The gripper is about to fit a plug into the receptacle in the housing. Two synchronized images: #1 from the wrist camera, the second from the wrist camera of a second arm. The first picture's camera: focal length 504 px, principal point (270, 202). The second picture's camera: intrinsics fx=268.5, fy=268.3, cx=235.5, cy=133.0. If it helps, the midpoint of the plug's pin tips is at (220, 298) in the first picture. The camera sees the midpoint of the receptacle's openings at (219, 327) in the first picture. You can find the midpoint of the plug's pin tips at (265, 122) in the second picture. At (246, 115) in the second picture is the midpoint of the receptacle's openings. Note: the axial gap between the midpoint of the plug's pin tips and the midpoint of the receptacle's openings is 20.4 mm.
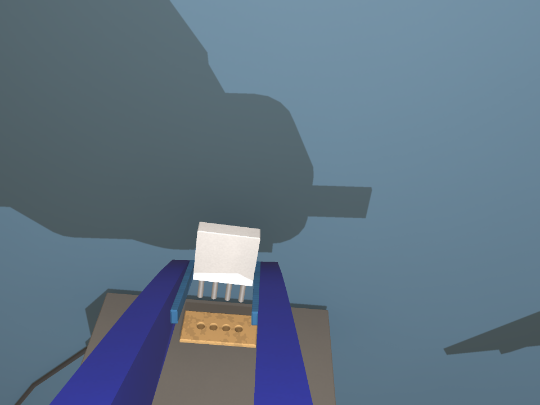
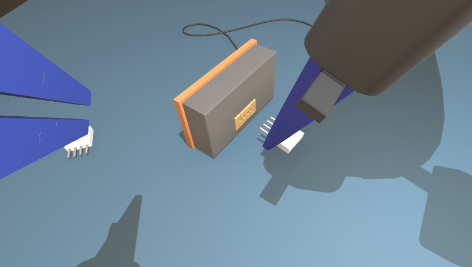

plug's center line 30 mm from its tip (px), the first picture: (229, 232)

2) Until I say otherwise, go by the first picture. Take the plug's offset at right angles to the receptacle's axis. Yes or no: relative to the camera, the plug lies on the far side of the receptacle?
No

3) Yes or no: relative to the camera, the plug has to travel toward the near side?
No
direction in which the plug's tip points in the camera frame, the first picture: [-0.15, 0.85, 0.50]
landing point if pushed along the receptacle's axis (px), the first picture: (219, 332)
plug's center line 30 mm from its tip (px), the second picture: (295, 142)
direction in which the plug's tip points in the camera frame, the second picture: [-0.76, -0.55, 0.35]
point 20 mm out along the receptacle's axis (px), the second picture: (265, 124)

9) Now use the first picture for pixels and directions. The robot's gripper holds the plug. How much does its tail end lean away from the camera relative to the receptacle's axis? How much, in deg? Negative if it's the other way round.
8
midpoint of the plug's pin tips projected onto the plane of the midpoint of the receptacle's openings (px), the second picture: (246, 113)
